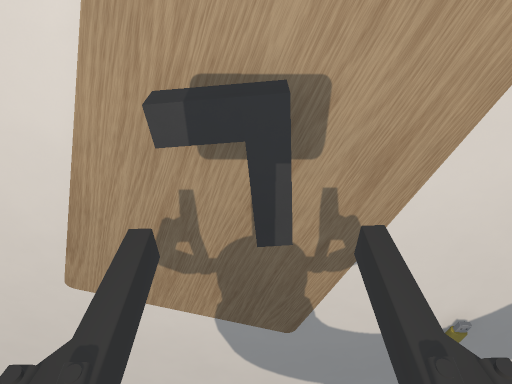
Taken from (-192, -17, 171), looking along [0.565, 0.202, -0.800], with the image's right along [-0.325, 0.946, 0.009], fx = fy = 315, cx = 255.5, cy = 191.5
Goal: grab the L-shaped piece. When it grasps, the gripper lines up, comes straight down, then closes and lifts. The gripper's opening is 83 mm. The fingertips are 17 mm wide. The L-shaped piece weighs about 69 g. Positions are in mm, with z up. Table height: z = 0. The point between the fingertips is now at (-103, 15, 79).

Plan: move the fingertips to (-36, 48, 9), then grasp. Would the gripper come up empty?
Yes
